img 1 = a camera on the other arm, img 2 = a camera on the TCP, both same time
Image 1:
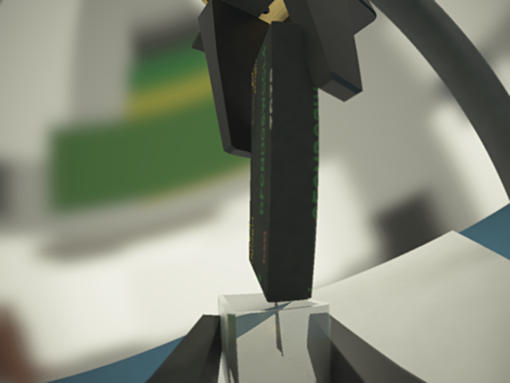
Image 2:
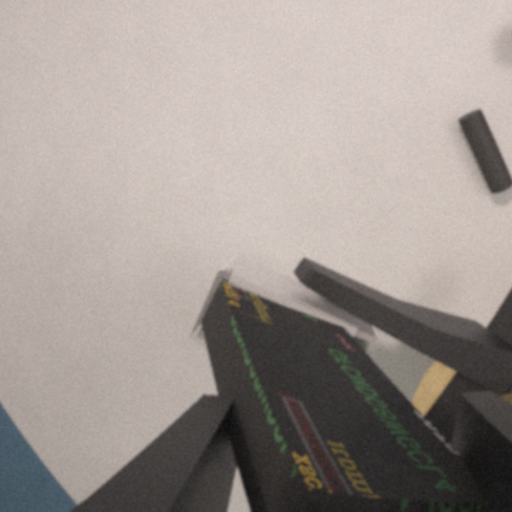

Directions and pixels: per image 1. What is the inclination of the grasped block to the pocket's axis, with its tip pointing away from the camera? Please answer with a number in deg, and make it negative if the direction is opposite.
+19
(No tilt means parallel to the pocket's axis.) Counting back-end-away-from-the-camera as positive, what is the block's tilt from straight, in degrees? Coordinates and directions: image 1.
-19 degrees
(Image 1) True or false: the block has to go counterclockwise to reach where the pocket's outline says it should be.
True.
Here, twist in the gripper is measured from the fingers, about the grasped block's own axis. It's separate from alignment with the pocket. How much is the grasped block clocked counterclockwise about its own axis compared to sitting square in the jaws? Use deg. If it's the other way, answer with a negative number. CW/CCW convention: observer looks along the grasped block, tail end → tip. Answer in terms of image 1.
-27
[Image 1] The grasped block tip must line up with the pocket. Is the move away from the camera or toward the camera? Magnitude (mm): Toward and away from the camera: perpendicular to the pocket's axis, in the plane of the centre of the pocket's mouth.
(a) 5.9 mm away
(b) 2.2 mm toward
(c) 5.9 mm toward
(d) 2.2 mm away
c
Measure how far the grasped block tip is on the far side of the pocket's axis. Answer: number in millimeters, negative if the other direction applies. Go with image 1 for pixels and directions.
+5.9
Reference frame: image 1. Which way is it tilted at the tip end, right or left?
left
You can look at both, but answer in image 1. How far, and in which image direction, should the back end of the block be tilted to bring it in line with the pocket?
5° to the left
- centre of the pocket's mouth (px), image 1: [260, 299]
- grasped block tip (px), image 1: [274, 278]
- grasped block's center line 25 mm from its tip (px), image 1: [277, 203]
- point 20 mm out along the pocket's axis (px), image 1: [257, 236]
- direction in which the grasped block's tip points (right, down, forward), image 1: [-0.02, 1.00, 0.03]
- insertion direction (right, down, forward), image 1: [0.04, 0.95, -0.30]
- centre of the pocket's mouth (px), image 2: [282, 341]
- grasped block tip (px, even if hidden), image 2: [274, 323]
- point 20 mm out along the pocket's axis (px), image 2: [277, 368]
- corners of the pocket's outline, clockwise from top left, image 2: [223, 277], [370, 342], [339, 399], [197, 337]
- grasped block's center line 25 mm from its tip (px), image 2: [299, 369]
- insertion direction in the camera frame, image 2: [0.00, 0.03, 1.00]
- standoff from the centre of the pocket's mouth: 6.3 mm
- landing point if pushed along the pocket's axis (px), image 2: [276, 317]
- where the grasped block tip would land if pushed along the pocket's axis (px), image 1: [275, 296]
